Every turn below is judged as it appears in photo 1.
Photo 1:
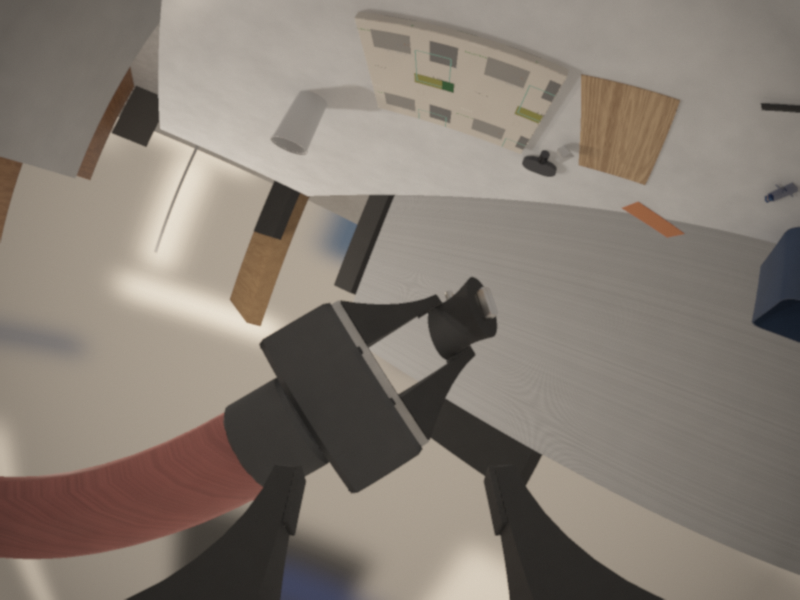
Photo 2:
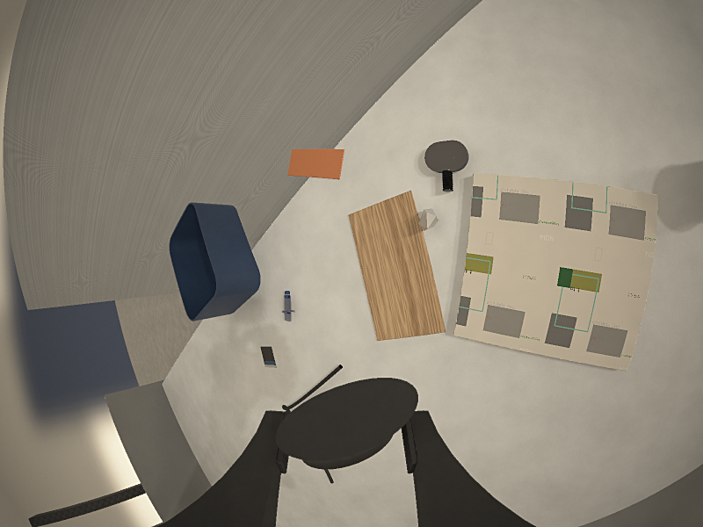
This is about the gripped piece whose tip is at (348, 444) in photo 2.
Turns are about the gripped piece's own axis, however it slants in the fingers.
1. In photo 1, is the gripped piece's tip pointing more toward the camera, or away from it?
Toward

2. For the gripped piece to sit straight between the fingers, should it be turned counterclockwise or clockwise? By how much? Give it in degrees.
22.1 degrees counterclockwise
